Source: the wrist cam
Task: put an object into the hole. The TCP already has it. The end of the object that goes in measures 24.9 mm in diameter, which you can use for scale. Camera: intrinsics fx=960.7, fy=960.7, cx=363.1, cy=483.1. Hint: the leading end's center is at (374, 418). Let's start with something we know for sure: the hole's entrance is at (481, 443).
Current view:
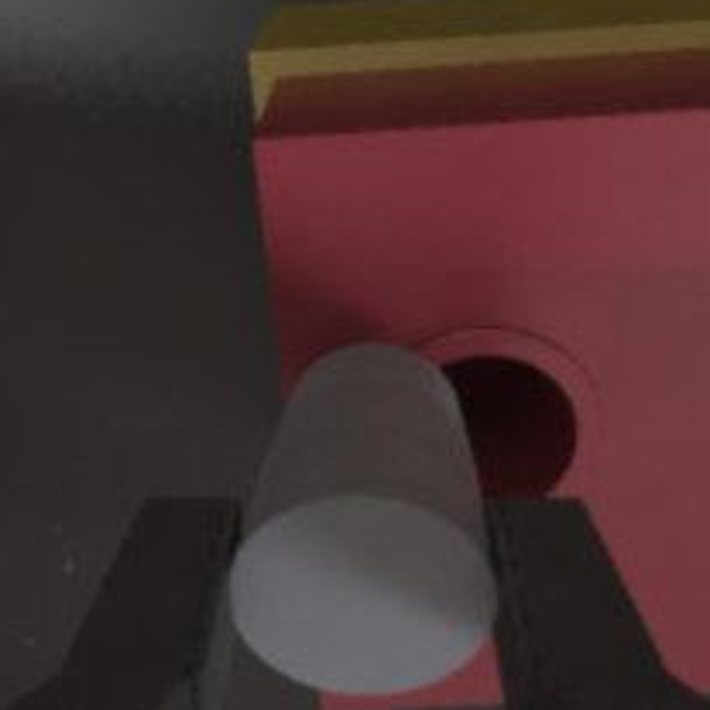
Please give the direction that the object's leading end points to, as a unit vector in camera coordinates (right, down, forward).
[0.04, -0.58, 0.81]
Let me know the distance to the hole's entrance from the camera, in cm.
12.8 cm
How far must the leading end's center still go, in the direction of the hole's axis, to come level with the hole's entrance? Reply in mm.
2.7 mm
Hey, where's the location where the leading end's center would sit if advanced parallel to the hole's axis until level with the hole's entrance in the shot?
(373, 408)
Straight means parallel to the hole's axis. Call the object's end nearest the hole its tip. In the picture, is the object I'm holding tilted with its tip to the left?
No
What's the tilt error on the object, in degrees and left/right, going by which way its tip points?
3° right
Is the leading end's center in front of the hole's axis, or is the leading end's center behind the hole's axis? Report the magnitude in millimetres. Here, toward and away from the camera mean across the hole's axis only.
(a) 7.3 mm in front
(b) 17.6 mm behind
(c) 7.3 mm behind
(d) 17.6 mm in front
a
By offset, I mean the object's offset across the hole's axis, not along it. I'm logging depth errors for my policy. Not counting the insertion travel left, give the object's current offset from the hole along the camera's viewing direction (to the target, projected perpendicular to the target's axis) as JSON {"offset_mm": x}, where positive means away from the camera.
{"offset_mm": -7.3}
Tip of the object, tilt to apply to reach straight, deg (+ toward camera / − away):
-2°
